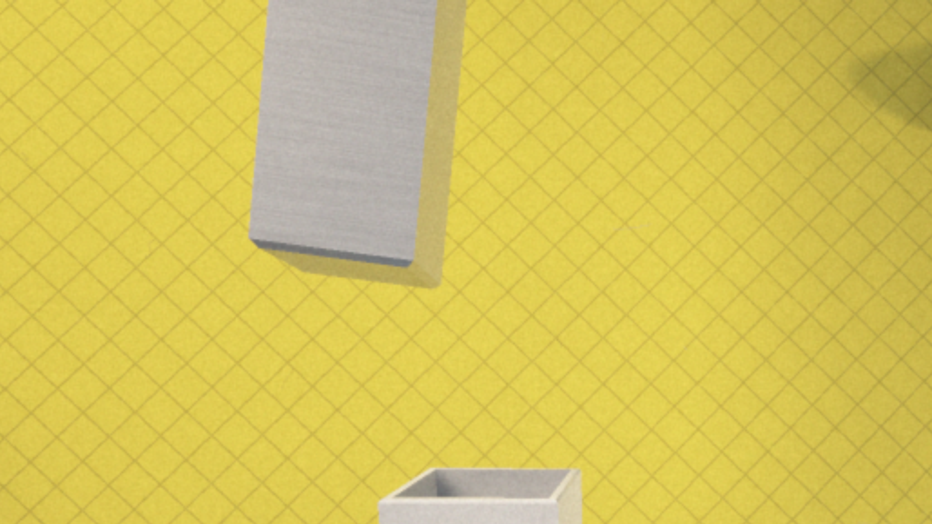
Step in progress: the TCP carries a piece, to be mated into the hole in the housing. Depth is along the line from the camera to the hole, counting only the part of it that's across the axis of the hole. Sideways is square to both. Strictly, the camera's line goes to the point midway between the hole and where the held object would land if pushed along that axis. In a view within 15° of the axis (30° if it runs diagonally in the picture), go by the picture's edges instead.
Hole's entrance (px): (488, 482)
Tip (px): (352, 270)
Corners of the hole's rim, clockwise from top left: (391, 497), (435, 469), (571, 469), (549, 498)
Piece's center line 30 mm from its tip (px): (370, 67)
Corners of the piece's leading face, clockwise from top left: (258, 247), (407, 267), (433, 289), (303, 272)
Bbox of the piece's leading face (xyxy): [258, 247, 433, 289]
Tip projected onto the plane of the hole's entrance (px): (368, 482)
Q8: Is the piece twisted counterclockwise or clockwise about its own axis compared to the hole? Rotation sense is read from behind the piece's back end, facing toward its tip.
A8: Counterclockwise
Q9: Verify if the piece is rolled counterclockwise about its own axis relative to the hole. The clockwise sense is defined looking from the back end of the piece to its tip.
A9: Yes
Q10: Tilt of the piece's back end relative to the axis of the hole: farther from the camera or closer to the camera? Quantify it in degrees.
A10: Farther, 7.6°
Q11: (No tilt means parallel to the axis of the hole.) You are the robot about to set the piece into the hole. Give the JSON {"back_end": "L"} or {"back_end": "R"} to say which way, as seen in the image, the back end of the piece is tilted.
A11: {"back_end": "R"}
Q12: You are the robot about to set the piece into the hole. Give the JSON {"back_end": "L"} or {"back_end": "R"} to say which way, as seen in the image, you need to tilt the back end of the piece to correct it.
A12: {"back_end": "L"}
